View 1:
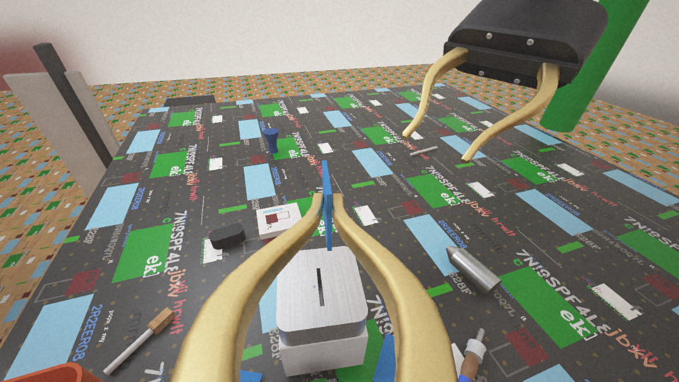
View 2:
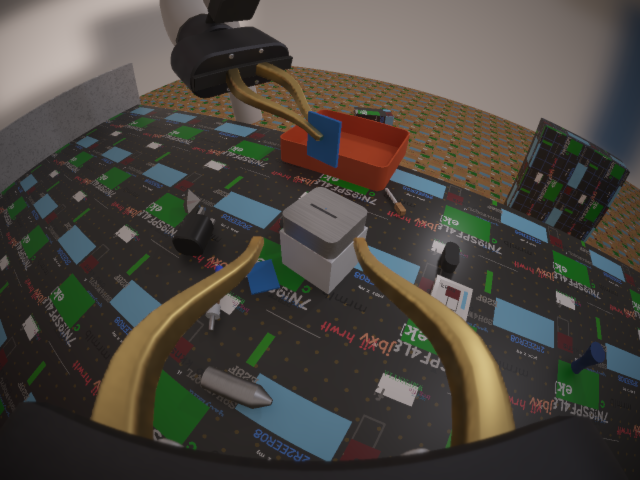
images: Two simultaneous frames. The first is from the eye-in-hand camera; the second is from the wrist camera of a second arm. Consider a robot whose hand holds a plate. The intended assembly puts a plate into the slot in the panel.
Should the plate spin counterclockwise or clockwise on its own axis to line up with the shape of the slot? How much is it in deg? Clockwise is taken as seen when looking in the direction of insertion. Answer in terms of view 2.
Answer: Counterclockwise, 2°
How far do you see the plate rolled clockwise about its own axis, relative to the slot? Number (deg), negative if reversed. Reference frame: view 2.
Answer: 2
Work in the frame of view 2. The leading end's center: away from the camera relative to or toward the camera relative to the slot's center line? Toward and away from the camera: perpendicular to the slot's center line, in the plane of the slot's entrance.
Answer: Toward
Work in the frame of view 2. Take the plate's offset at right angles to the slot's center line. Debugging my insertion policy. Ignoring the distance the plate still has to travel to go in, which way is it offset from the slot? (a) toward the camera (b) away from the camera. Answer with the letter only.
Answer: a
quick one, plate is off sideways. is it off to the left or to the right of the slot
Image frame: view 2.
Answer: to the left
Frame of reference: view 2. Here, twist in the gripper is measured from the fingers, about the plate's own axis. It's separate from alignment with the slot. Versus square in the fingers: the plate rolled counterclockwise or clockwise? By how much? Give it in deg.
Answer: Counterclockwise, 6°
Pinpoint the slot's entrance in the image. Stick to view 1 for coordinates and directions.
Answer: (320, 285)
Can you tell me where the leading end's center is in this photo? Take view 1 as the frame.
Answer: (327, 231)
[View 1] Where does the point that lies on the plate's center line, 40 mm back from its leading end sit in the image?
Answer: (326, 177)
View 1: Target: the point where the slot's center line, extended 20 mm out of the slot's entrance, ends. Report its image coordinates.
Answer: (319, 269)
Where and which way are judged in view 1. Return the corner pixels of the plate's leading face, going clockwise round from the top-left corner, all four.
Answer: (323, 214), (327, 213), (331, 251), (327, 251)
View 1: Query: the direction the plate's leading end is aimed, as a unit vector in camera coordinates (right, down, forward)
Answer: [-0.02, 0.79, 0.61]
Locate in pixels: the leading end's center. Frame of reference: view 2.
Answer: (321, 160)
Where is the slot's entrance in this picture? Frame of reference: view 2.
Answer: (323, 210)
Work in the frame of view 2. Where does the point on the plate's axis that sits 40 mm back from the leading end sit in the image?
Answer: (324, 117)
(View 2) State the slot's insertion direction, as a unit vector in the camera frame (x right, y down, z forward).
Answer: [-0.04, 0.71, 0.70]
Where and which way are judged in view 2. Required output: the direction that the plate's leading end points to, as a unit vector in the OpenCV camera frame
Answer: [-0.05, 0.70, 0.71]
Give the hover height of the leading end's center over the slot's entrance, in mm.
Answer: 59 mm
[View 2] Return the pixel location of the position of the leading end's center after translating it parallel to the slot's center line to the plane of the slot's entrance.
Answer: (319, 213)
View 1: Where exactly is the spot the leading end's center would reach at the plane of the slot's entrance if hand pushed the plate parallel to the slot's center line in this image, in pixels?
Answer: (327, 286)
